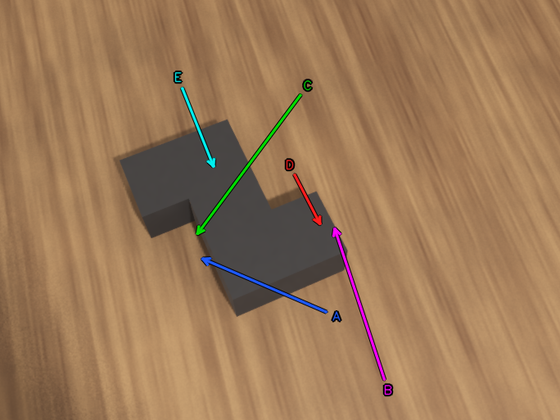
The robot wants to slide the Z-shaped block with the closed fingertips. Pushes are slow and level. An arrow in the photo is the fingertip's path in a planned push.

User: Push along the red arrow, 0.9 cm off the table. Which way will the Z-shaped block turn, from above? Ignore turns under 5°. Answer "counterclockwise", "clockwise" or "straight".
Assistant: clockwise
